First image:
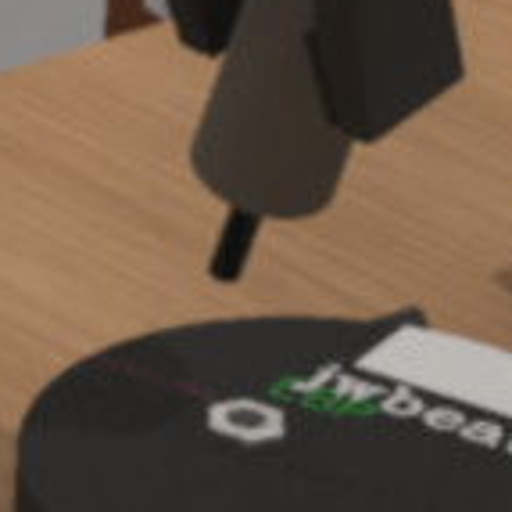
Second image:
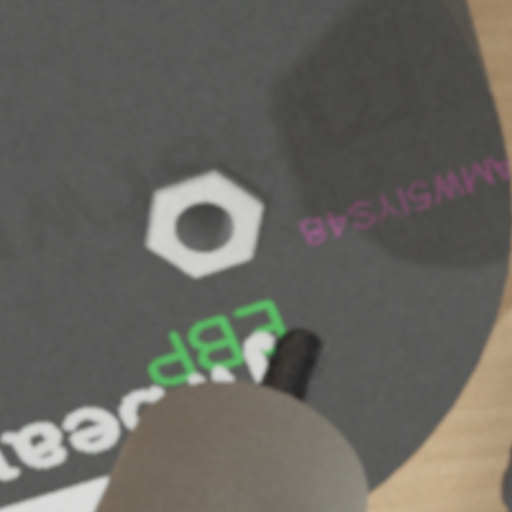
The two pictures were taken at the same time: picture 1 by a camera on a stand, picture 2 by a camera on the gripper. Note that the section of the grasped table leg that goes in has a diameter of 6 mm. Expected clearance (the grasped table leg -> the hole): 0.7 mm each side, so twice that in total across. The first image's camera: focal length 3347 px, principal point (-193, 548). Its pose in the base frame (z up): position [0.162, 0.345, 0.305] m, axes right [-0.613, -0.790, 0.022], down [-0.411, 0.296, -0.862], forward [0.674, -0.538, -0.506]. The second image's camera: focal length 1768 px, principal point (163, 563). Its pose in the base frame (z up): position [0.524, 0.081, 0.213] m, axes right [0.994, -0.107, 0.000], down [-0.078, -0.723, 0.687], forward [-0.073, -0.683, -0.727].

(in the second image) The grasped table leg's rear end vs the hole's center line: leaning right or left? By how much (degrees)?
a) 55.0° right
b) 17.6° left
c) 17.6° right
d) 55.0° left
b
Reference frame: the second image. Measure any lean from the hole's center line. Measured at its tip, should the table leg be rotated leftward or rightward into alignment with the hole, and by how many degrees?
Leftward, 17.6°
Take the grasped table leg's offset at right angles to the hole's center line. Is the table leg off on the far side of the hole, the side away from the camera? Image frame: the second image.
Yes
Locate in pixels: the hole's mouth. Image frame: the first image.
(246, 418)
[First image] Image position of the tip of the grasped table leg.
(223, 273)
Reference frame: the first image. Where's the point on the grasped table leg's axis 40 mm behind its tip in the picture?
(292, 89)
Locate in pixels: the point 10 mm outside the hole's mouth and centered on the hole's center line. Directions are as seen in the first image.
(251, 366)
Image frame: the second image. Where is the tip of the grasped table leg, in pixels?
(302, 348)
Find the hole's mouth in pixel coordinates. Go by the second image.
(204, 227)
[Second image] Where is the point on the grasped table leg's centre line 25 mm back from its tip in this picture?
(240, 493)
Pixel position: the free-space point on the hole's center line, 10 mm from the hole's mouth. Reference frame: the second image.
(205, 275)
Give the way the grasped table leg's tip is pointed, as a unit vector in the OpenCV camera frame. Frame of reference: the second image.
[0.30, -0.67, 0.68]
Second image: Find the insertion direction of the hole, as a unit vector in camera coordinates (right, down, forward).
[0.00, -0.69, 0.73]
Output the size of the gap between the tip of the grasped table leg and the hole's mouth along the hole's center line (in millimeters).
23 mm
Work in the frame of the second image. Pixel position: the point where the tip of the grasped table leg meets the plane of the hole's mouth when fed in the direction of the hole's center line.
(291, 233)
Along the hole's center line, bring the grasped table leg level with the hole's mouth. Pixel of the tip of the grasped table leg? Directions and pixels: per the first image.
(212, 392)
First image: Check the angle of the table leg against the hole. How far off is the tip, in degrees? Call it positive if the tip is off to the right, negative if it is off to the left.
-12.2°
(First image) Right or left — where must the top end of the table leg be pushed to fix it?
It must be pushed to the left.
